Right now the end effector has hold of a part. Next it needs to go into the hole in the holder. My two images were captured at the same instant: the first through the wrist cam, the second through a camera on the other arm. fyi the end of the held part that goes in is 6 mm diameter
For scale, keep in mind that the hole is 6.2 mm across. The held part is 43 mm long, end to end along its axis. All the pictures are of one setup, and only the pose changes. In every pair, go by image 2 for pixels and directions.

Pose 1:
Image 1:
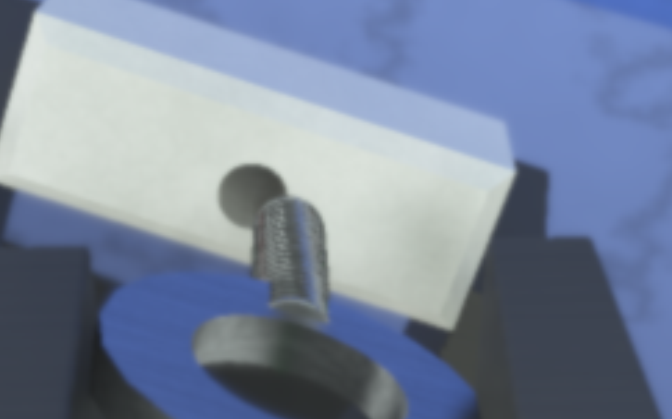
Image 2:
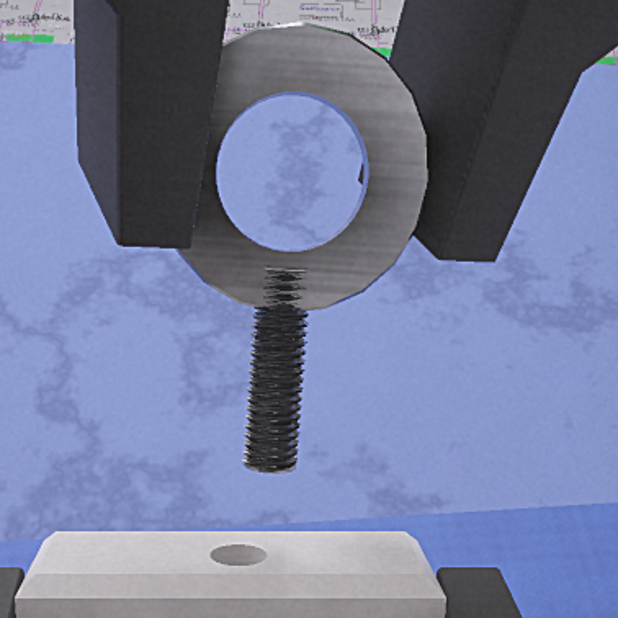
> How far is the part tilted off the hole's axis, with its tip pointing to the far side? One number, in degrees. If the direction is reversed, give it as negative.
-1

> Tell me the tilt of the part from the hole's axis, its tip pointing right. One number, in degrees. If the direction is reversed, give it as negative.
-3
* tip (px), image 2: (269, 466)
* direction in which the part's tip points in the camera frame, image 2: [-0.06, 0.96, 0.29]

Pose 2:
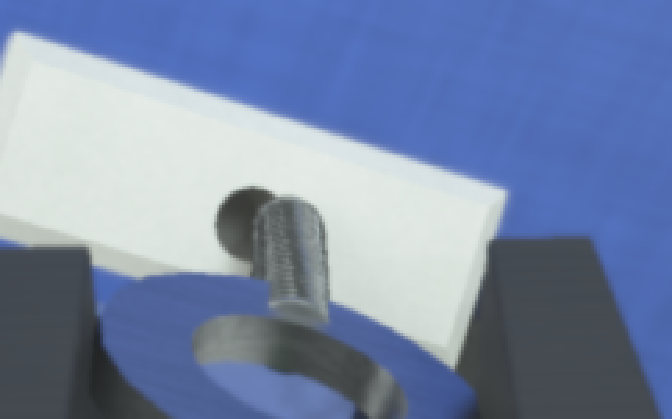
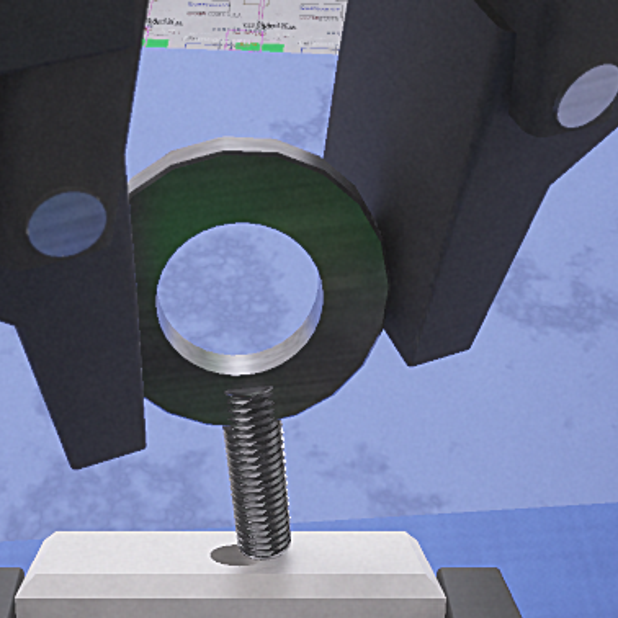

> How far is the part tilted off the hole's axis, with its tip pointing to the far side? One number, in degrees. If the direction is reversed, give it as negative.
20

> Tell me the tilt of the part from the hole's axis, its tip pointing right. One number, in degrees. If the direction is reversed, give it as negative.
5
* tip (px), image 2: (264, 543)
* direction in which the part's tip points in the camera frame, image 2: [0.10, 0.78, 0.62]

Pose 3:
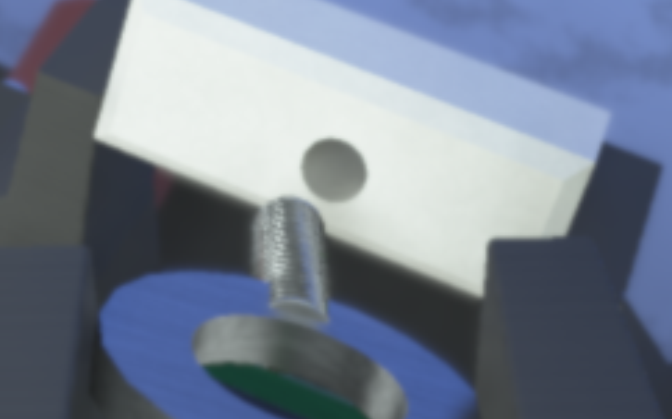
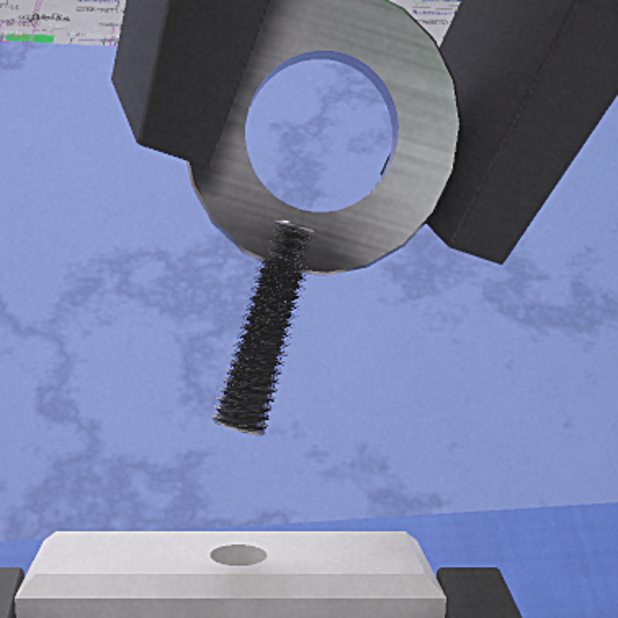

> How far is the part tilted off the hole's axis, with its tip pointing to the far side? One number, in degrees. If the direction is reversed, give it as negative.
-7

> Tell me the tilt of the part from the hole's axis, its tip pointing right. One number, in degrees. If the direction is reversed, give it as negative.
-15
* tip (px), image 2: (238, 427)
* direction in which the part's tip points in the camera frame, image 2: [-0.27, 0.94, 0.20]

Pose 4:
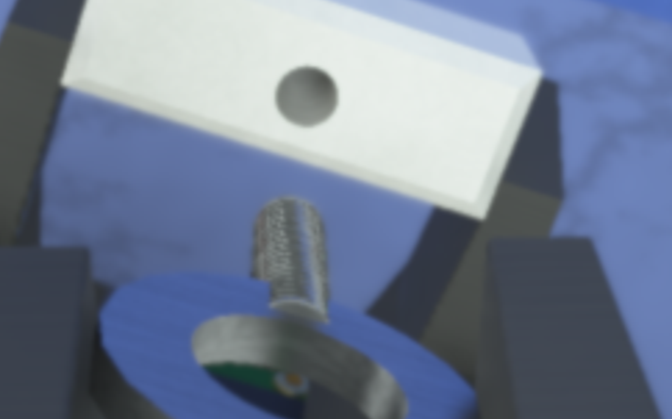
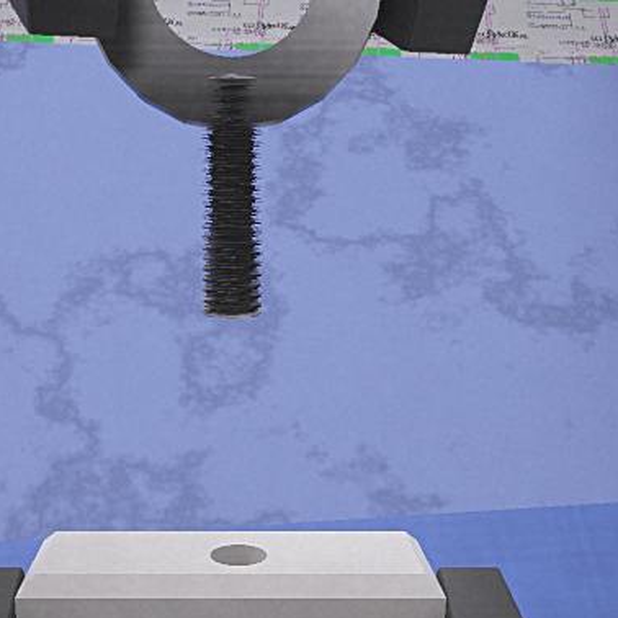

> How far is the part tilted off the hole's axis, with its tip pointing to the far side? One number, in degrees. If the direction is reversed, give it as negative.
0

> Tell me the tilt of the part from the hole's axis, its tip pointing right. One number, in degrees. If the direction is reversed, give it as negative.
0
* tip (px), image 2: (231, 314)
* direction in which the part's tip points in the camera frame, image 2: [0.00, 0.95, 0.31]

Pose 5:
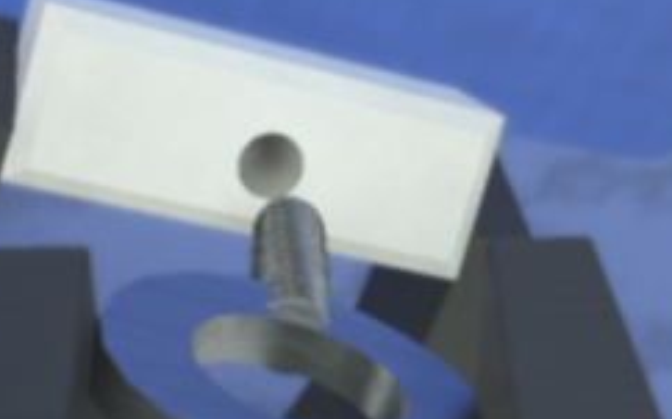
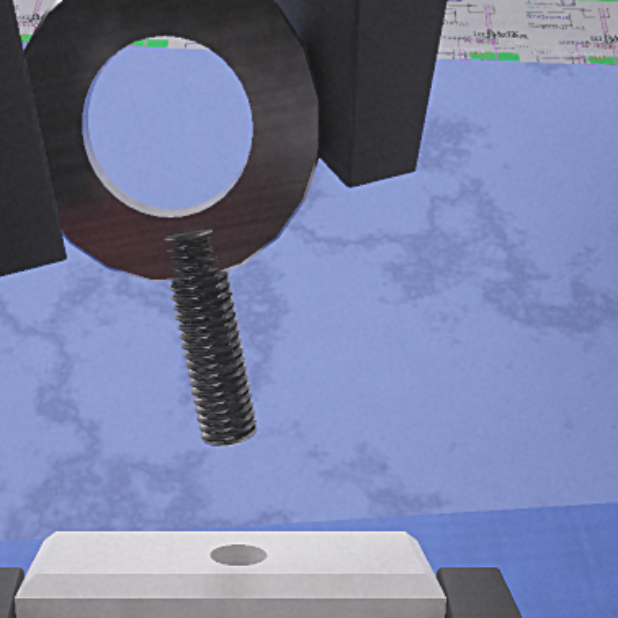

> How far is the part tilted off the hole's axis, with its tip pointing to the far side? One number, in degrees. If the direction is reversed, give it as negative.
9

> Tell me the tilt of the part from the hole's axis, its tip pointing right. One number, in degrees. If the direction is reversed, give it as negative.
10
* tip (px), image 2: (229, 434)
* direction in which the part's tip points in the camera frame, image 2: [0.18, 0.88, 0.45]

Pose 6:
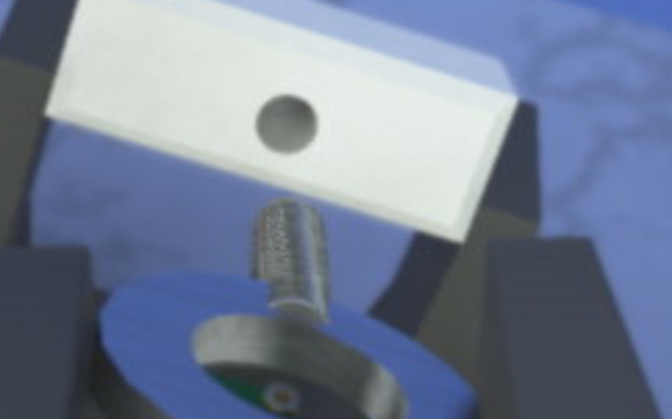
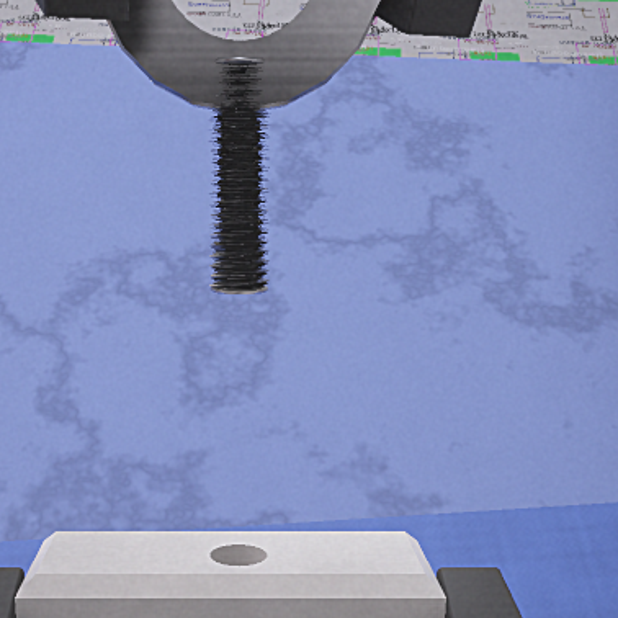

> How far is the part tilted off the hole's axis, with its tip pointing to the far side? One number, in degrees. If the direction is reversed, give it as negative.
0

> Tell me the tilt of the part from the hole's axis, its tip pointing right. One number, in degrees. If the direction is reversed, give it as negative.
0
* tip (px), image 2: (239, 291)
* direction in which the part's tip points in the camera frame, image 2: [0.00, 0.95, 0.31]
